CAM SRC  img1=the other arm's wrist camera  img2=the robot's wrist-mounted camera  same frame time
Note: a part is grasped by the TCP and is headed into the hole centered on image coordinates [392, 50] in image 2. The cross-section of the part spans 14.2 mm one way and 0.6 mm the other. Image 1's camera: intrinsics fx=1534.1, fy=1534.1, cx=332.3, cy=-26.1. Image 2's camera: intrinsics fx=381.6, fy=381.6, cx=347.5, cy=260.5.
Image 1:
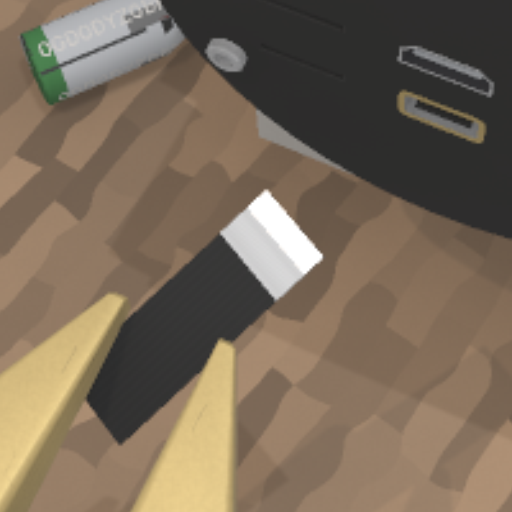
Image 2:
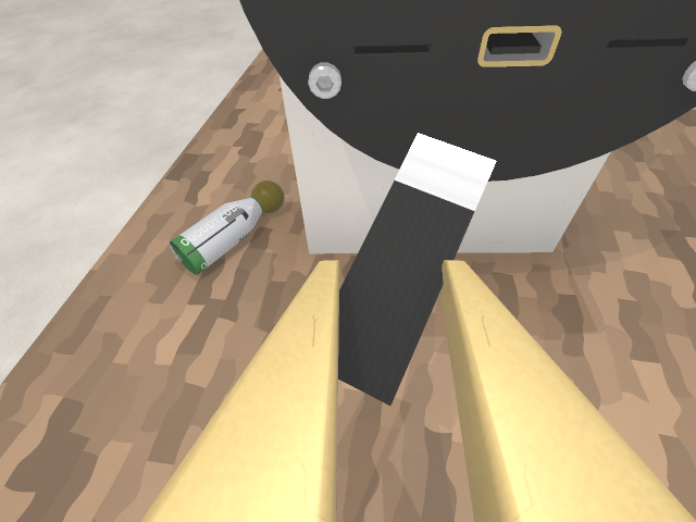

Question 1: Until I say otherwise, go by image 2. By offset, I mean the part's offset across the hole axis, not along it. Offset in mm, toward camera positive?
-9.4 mm

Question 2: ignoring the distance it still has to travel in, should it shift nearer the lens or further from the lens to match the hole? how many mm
nearer the lens, 9.4 mm
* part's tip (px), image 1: (294, 223)

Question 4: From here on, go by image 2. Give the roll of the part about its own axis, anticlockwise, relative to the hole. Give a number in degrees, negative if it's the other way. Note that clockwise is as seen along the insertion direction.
-3

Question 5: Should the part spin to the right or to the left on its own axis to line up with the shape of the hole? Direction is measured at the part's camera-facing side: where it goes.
left
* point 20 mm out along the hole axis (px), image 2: (398, 100)
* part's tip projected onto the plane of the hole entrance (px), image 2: (438, 82)
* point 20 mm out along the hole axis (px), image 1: (246, 160)

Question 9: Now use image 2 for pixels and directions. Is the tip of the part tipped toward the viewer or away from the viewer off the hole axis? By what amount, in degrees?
toward, 15°

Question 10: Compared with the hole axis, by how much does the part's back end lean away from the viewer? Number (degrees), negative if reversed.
15

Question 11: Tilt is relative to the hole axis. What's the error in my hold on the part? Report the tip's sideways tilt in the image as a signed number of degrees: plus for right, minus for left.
32°

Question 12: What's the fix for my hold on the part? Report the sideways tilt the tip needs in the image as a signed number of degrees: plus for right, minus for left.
-32°
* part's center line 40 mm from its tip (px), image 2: (355, 363)

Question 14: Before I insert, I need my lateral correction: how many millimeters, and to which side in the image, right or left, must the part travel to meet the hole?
7.6 mm, left

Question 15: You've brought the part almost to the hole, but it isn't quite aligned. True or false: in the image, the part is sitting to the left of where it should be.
False
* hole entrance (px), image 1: (301, 62)
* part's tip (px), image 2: (455, 147)
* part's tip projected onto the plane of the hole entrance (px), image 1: (357, 105)

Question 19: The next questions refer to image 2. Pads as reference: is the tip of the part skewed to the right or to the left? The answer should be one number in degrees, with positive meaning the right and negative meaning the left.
26
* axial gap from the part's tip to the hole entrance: 23.7 mm

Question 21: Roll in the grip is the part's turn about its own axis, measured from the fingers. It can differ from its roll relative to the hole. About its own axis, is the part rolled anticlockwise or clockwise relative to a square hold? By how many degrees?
anticlockwise, 5°
